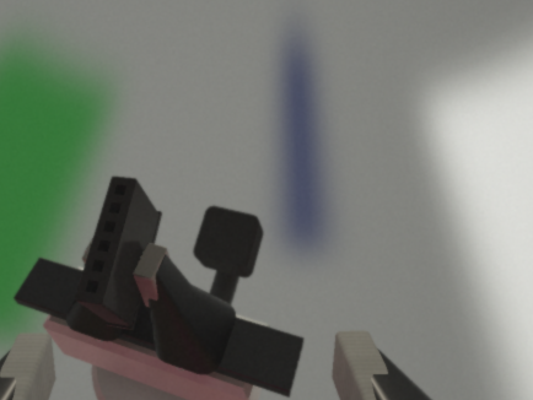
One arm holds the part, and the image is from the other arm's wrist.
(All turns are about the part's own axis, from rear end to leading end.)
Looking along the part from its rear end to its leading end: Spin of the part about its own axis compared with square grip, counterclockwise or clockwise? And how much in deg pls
clockwise, 7°
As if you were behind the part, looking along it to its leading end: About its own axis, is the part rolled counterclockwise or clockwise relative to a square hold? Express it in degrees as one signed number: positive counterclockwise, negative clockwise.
-7
